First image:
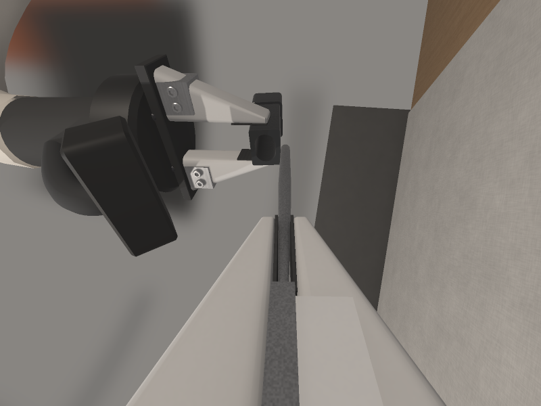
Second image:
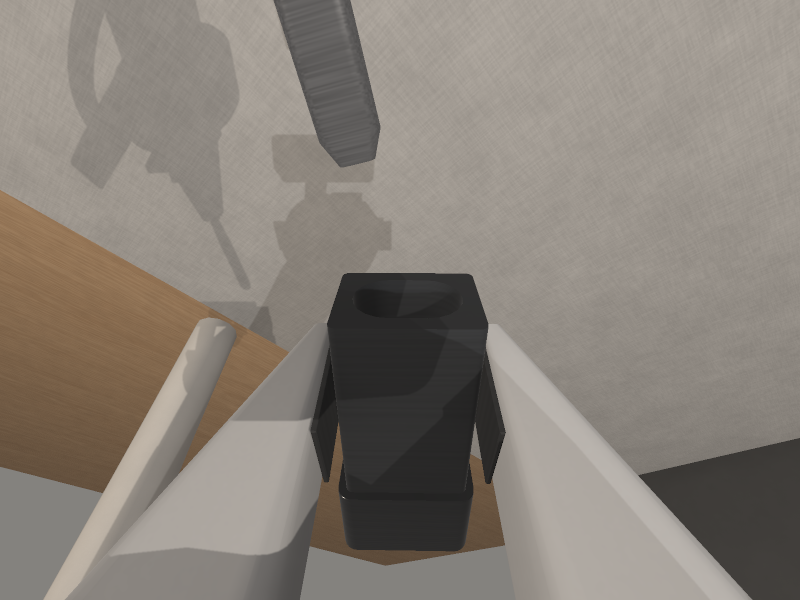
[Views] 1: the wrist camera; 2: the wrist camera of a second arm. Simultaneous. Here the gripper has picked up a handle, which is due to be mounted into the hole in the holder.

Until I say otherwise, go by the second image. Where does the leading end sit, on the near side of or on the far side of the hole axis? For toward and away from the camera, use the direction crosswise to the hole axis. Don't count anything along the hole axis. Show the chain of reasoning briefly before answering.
The second image: leading end at (357, 162), hole at (407, 297)
The first image: leading end at (285, 151), hole at (265, 148)
Let g be the gap along the axis, d the offset away from the second image's camera, and s the offset to the right in the second image
s ≈ -7.0 mm
In the second image it looks 20.6 mm out along the axis: 0.87 g + 0.5 d + 0.04 s = 20.6
In the first image it looks 9.7 mm across the axis (right is positive): 0.98 d + 0.2 s = 9.7
Solving: g = 17.5 mm, d = 11.3 mm
Final answer: Far side
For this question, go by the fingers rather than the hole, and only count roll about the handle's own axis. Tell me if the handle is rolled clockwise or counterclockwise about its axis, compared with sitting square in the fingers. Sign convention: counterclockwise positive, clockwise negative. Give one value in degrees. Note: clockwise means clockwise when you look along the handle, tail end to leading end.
1
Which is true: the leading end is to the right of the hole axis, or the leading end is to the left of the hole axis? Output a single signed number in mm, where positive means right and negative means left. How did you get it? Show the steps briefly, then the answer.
Leading end at (357, 162), hole at (407, 297)
Gap along the axis ≈ 17.5 mm
Pushed straight in, it lands at (363, 266)
Its miss has a component of 43.0 px left
Scale that way ≈ 6.11 px/mm
Offset = 43.0 / 6.11 = 7.0 mm
Final answer: -7.0
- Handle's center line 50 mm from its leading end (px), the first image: (284, 200)
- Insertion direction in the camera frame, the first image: [0.03, -0.66, 0.75]
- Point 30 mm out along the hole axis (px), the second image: (409, 63)
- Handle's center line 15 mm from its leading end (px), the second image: (325, 47)
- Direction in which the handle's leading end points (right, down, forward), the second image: [0.23, 0.83, 0.51]
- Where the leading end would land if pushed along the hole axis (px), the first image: (284, 134)
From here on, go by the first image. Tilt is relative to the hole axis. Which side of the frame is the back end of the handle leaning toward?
Left
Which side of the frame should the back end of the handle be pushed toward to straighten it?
Right
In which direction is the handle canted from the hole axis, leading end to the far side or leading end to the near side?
Far side
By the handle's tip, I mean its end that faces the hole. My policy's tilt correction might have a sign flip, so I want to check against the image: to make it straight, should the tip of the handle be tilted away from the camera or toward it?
The tip should be tilted toward the camera.
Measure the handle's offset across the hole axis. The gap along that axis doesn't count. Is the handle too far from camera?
No
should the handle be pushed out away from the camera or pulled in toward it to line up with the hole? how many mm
pushed out away from the camera, 8.5 mm
